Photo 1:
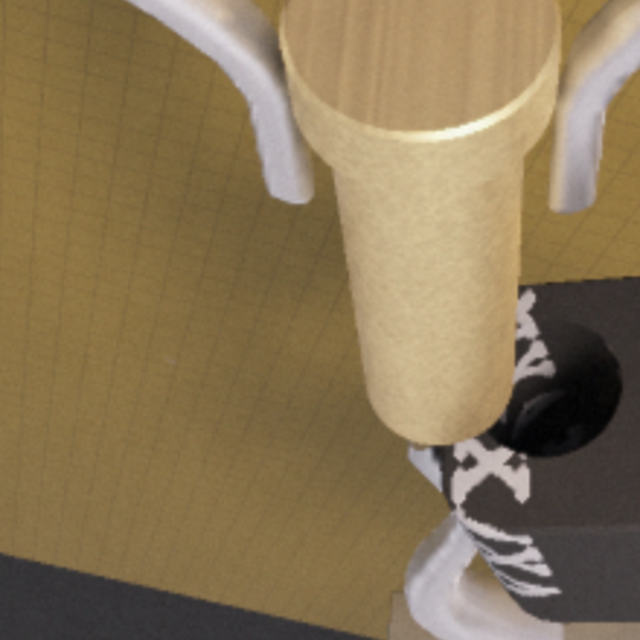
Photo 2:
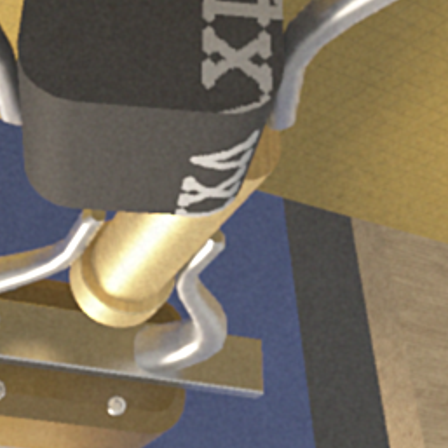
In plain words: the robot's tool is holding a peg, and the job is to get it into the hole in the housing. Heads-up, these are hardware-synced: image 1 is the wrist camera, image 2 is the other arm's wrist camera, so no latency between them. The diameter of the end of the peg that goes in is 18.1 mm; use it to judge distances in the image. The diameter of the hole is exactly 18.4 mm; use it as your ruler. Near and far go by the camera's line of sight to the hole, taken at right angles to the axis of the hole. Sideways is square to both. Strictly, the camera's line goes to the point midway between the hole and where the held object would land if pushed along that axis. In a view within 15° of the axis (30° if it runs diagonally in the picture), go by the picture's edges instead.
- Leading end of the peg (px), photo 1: (439, 375)
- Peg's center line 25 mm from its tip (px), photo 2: (184, 196)
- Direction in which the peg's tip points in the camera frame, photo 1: [0.02, 0.55, 0.84]
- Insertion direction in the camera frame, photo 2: [0.09, -0.54, -0.84]
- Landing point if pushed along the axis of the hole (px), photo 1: (448, 390)
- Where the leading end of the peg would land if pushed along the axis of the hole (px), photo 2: (238, 122)
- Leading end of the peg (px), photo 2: (234, 134)
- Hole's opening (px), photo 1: (547, 387)
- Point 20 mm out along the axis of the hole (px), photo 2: (155, 172)
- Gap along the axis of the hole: 4.2 mm
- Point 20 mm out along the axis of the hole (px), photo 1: (511, 309)
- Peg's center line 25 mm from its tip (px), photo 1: (434, 278)
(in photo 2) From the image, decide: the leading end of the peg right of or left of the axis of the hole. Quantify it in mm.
12.2 mm right
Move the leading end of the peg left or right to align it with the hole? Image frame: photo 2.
Left
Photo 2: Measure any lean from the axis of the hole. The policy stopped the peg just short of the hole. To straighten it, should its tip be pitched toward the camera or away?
Its tip should be pitched toward the camera.
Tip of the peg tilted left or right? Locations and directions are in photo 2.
Right
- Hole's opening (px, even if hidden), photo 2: (166, 118)
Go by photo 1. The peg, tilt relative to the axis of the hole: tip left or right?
Left
